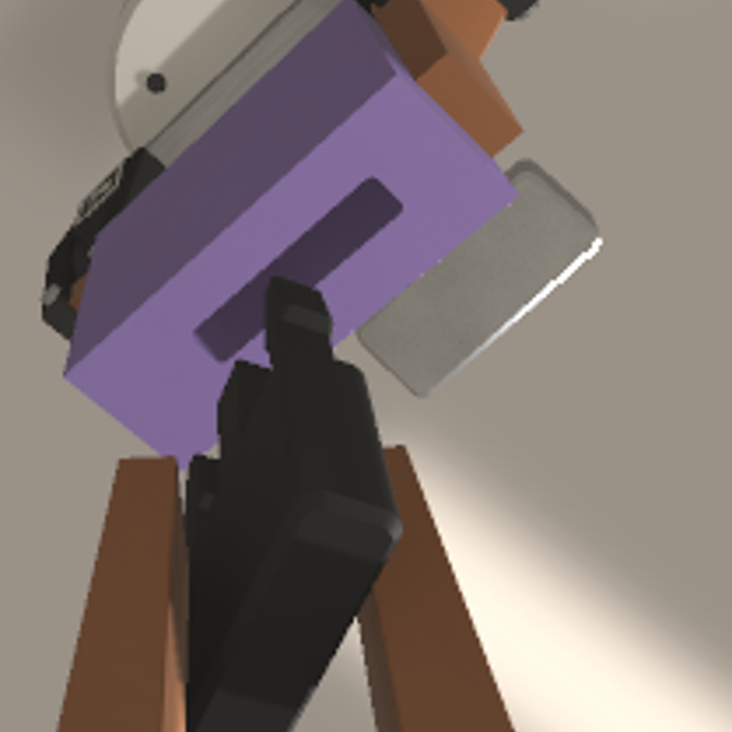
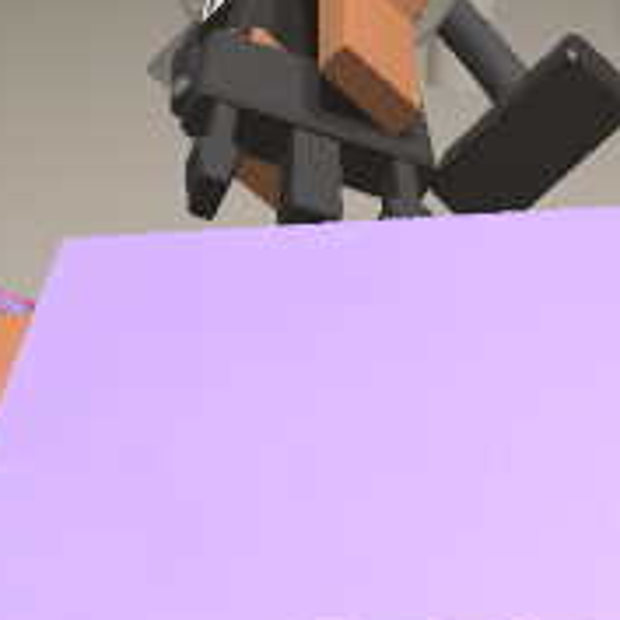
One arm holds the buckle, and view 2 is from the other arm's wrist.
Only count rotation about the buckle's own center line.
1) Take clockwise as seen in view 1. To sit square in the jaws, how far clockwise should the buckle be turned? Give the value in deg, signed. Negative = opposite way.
-24
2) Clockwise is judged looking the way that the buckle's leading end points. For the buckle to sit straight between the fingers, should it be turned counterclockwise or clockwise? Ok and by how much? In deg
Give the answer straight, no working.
counterclockwise, 24°
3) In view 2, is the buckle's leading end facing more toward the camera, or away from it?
toward
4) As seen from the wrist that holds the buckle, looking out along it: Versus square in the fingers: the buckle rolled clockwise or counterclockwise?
clockwise
